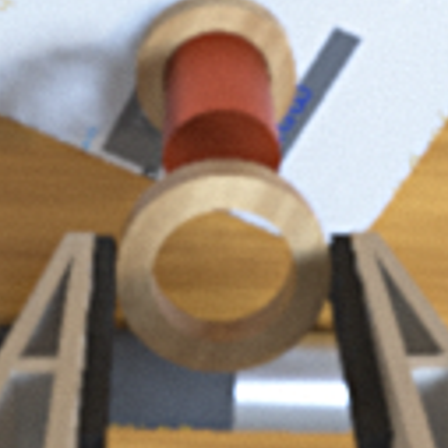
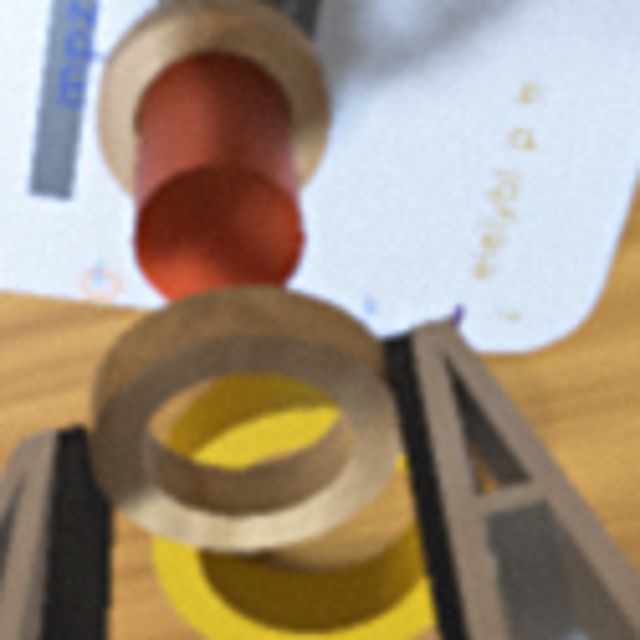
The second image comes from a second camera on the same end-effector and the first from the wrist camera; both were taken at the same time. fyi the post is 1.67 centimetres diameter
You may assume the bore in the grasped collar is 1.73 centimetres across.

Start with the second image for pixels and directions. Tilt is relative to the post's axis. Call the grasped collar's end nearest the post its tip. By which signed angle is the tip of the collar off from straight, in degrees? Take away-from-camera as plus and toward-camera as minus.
-11°

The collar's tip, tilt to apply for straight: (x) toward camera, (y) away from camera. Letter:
y

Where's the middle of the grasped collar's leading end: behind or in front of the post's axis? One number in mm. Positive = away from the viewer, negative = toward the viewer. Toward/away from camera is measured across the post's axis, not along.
0.8
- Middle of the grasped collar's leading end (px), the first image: (220, 257)
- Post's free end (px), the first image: (222, 161)
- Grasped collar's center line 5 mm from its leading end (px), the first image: (223, 274)
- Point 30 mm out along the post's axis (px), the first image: (231, 289)
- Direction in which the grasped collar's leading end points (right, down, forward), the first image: [-0.05, -0.35, 0.94]
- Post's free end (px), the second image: (218, 241)
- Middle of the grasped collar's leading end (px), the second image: (242, 396)
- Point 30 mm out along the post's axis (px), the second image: (227, 426)
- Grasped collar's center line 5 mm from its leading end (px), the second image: (246, 440)
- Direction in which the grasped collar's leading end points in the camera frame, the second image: [-0.06, -0.68, 0.73]
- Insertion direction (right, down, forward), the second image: [-0.02, -0.53, 0.85]
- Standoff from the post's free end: 24.8 mm
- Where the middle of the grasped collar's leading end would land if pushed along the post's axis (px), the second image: (233, 247)
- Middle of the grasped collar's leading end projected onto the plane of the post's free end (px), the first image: (214, 154)

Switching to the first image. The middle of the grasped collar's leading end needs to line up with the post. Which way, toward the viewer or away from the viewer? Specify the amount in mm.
Away, 1.2 mm

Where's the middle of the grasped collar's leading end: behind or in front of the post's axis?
In front
